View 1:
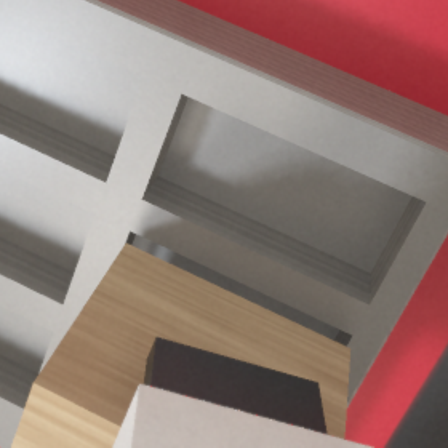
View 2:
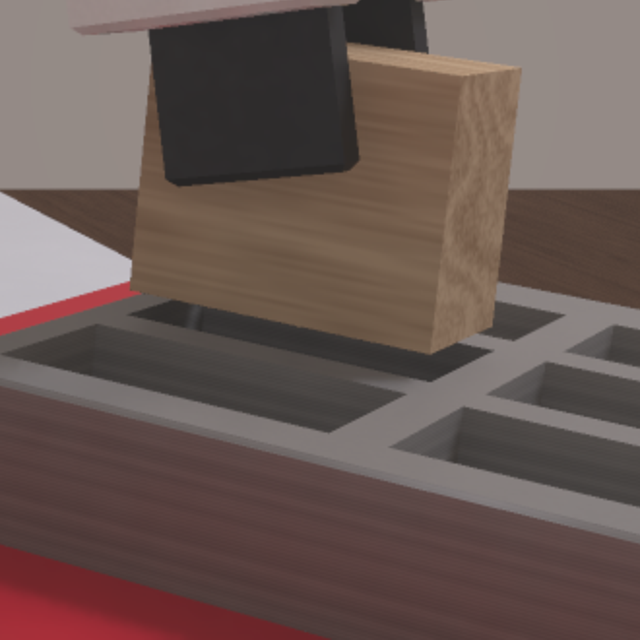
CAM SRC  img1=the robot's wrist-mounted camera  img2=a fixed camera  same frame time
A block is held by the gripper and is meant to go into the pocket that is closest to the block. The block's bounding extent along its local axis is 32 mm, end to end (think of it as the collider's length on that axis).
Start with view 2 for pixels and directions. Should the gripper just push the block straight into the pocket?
Yes. It's lined up and straight, so push it straight in.
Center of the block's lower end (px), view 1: [215, 339]
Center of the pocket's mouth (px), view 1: [218, 327]
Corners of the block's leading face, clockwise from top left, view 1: [125, 242], [350, 348], [303, 433], [92, 331]
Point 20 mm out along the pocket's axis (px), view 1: [186, 417]
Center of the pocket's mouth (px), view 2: [310, 332]
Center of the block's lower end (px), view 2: [310, 308]
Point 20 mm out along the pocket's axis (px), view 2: [327, 171]
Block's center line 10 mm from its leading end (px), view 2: [319, 227]
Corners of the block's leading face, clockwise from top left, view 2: [129, 290], [207, 268], [492, 326], [430, 354]
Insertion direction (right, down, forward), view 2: [-0.10, 0.99, 0.12]
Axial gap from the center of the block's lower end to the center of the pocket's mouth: 3.0 mm
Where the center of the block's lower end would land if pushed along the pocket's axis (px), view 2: [308, 332]
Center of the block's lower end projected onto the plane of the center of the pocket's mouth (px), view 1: [219, 327]
